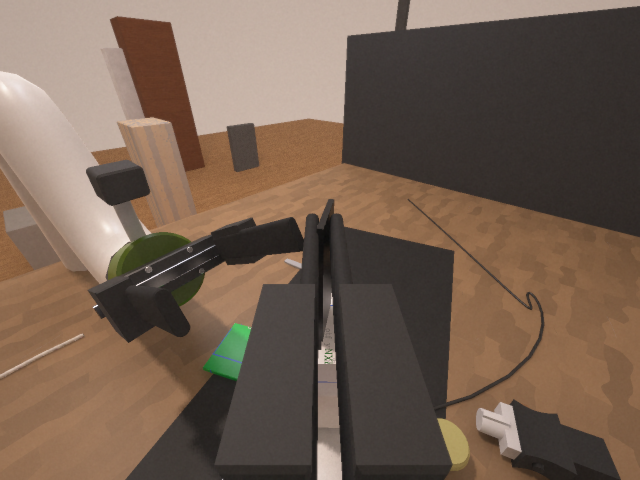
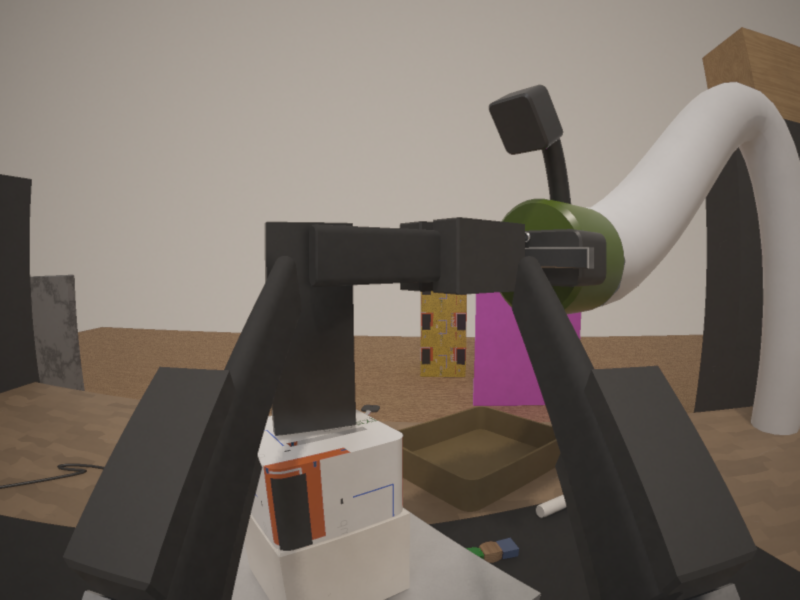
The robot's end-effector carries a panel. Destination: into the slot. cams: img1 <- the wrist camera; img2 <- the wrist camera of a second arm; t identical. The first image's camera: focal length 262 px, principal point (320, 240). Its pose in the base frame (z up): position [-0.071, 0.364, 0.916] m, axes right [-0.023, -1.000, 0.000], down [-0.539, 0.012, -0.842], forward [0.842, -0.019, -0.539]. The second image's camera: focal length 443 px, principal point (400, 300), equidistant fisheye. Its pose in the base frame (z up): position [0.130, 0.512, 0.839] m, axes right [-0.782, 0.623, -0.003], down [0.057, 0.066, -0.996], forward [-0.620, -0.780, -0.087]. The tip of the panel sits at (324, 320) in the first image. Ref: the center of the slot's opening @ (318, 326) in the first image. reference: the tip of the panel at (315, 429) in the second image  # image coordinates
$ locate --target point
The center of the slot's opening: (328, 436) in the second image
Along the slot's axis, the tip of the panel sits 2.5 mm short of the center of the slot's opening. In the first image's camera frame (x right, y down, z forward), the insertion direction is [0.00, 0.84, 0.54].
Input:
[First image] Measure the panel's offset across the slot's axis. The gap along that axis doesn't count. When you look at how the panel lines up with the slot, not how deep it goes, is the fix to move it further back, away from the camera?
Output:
No

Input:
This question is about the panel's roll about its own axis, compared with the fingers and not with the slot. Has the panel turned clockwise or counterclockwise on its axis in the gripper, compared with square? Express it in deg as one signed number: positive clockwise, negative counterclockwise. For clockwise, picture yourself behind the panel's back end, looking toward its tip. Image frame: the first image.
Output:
11

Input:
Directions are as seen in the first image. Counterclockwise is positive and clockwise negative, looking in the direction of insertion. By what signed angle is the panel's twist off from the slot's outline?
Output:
-10°

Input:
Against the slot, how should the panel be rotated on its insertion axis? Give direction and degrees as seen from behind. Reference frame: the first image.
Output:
Anticlockwise 10°

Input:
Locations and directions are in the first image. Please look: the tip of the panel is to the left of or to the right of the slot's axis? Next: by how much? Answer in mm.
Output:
4 mm right
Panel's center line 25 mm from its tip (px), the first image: (325, 294)
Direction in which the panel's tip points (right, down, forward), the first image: [0.00, 0.84, 0.54]
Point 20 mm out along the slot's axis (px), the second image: (326, 390)
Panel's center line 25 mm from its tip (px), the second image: (312, 371)
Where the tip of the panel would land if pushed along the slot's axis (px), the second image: (315, 435)
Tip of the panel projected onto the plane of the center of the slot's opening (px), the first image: (324, 322)
